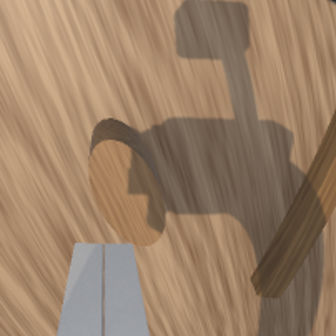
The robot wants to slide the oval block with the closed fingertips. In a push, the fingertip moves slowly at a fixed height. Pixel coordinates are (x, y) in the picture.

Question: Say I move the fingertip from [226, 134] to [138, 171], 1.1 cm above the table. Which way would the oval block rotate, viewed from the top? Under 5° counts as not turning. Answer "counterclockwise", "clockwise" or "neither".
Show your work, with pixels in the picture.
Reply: In the picture, it goes mostly left.
The center of mass is at [127, 182]. Projected to the push's height, it's at [126, 177].
The push's line passes through the center of mass.
Pushing left, through the center of mass, slides it with almost no turn.
Answer: neither
